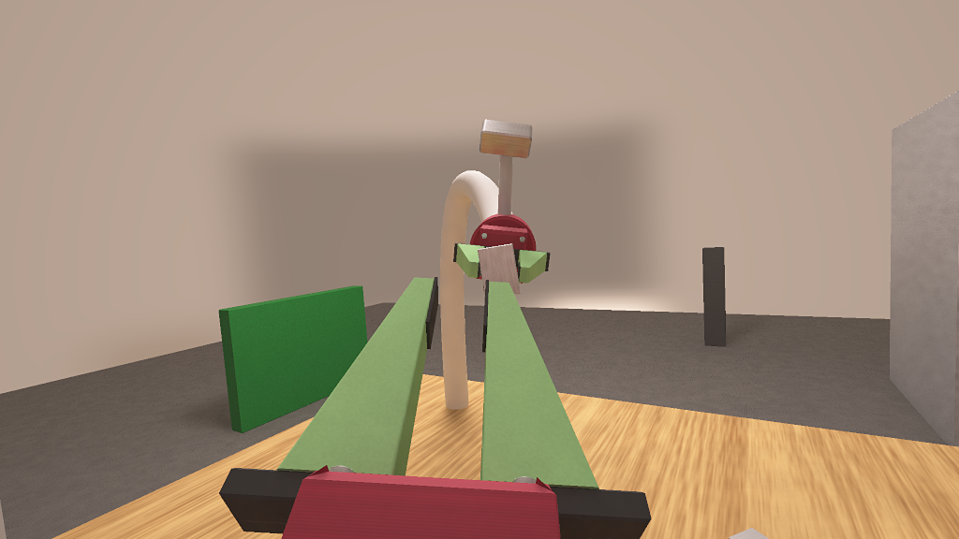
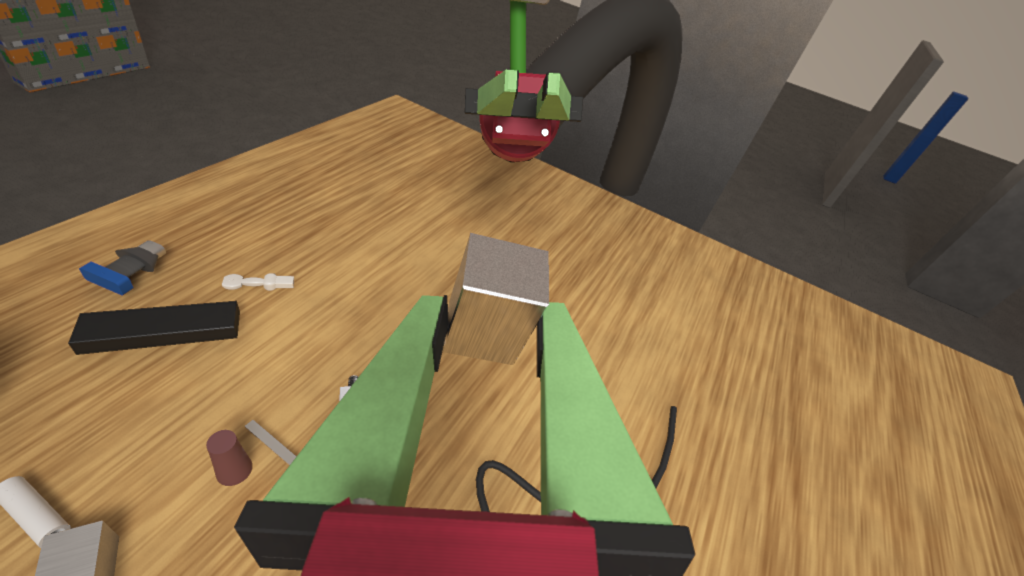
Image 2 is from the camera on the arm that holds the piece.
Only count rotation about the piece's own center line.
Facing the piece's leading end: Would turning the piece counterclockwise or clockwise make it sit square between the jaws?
clockwise
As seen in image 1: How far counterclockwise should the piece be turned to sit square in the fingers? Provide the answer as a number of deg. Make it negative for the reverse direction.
-15
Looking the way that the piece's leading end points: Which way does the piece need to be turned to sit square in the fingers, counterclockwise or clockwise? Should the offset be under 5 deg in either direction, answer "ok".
counterclockwise
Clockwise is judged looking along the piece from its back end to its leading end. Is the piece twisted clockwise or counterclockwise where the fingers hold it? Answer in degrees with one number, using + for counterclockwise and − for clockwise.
-15
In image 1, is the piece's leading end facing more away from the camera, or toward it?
toward
